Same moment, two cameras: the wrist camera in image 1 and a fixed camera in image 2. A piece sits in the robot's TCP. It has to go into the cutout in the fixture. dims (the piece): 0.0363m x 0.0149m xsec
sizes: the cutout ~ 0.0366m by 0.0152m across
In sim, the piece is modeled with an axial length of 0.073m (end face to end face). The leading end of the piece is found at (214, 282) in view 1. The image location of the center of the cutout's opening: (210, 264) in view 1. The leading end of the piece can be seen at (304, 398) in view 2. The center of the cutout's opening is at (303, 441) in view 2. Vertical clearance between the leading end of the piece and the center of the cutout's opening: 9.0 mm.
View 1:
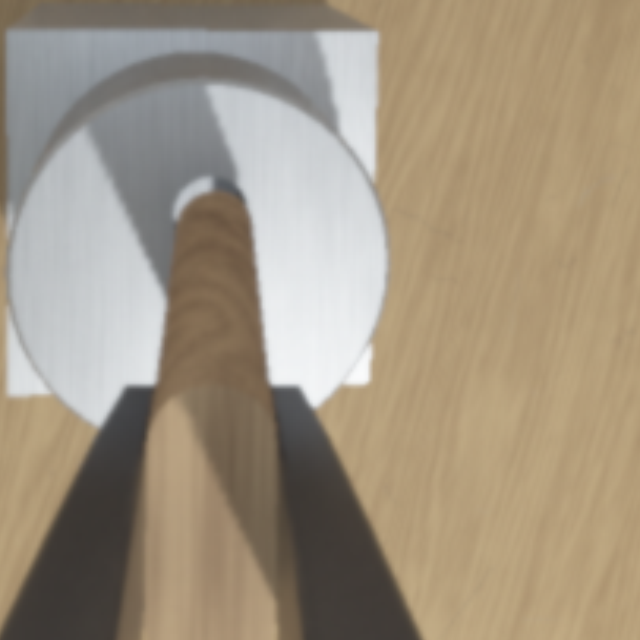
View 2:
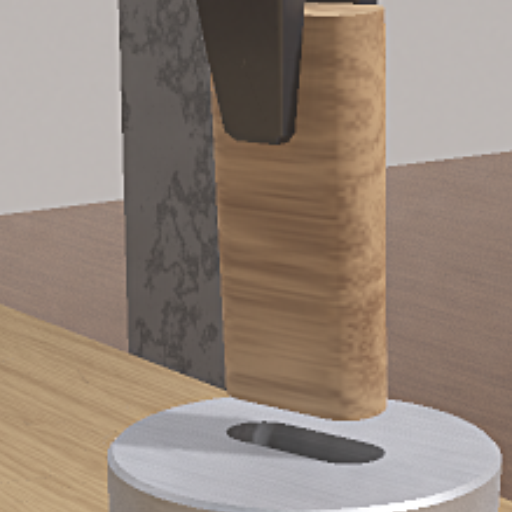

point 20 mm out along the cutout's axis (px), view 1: (217, 306)
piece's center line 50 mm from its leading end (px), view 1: (212, 424)
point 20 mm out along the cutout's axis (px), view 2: (305, 344)
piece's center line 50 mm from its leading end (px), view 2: (297, 142)
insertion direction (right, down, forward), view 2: [0.02, 0.91, 0.42]
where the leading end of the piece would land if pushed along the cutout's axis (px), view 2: (303, 441)
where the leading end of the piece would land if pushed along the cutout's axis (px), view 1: (211, 264)
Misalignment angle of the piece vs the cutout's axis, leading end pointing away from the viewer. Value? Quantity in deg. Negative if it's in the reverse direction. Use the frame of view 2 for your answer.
+3
